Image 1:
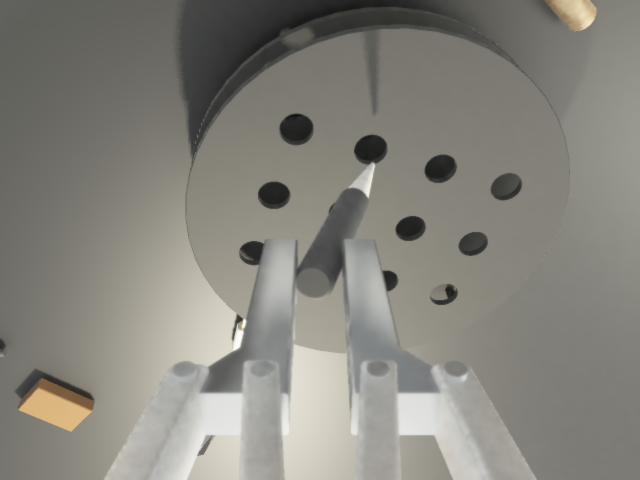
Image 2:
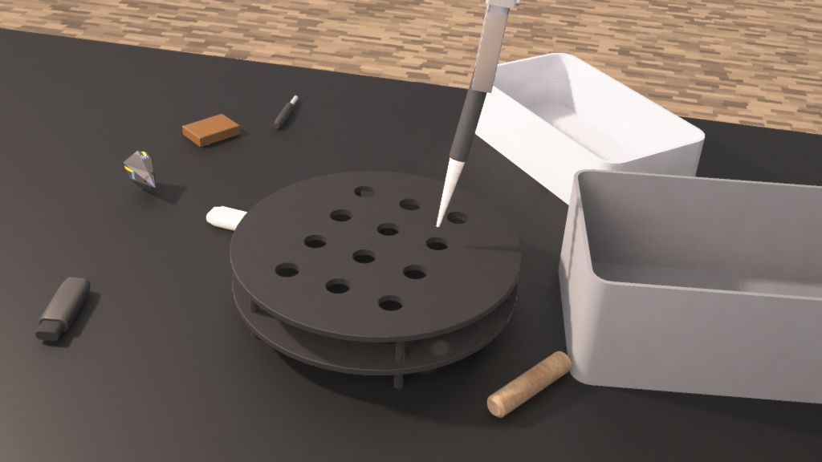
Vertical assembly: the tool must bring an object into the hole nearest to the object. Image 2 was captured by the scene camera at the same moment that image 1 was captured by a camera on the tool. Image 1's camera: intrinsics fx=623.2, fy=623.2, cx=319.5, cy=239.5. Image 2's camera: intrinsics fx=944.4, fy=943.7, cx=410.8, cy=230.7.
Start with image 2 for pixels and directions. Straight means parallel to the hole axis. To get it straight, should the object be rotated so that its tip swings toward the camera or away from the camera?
Away from the camera

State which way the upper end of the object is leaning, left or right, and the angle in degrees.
Right, 12 degrees

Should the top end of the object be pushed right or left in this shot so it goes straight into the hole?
Left.

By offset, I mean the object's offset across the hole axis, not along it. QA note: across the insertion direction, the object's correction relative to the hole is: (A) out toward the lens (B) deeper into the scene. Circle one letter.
A
